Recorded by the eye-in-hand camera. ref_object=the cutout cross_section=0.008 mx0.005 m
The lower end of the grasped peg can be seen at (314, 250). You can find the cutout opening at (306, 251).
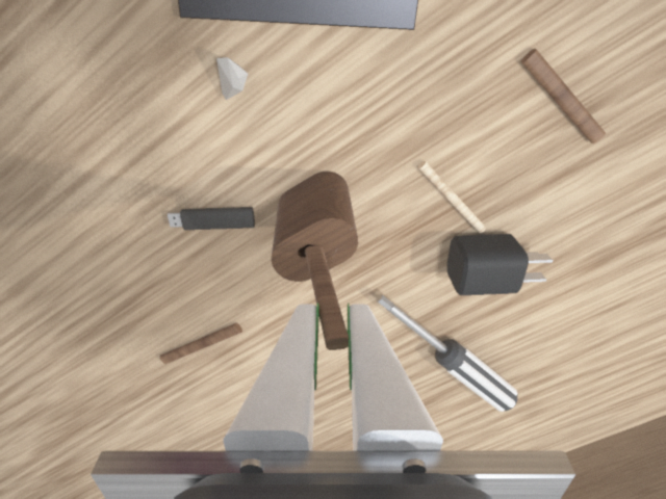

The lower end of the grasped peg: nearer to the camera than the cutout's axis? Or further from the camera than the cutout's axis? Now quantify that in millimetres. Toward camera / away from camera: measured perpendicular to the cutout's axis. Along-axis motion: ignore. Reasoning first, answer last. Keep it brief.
Tip at (314, 250), cutout at (306, 251)
Gap along the axis ≈ 1.7 mm
Pushed straight in, it lands at (314, 248)
Its miss has a component of 2.5 px nearer to the camera
Scale that way ≈ 1.97 px/mm
Offset = 2.5 / 1.97 = 1.3 mm
=> nearer, 1.3 mm
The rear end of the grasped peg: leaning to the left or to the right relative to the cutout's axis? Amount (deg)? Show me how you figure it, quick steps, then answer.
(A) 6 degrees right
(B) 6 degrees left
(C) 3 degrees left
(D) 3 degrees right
Tip at (314, 250)
50 mm back along its center line: (333, 326)
If it were straight, that would be at (316, 335)
The difference has a component of 17.2 px to the right
At about 3.12 px/mm, that's 17.2 / 3.12 = 5.5 mm
Its rear end leans asin(5.5 / 50) = 6° that way, so its tip points to the left
=> A
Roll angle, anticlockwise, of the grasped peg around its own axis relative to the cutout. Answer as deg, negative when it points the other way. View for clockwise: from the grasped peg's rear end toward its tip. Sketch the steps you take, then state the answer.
Across its tip, its midline runs from (305, 251) to (323, 250)
Matched to the cutout, that would run from (306, 255) to (321, 246)
So it's rolled about 31° clockwise
=> -31
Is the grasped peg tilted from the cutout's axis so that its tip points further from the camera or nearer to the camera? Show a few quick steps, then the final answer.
If it were straight, the grasped peg would be seen about 33° from end-on
It's seen about 30° from end-on
Its rear end leans 33 - 30 = 3° nearer to the camera, so its tip points further from the camera
=> further
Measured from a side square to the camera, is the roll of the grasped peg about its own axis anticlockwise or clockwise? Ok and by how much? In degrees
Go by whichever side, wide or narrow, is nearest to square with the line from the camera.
clockwise, 11 degrees
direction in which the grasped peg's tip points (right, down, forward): [-0.16, -0.48, 0.86]
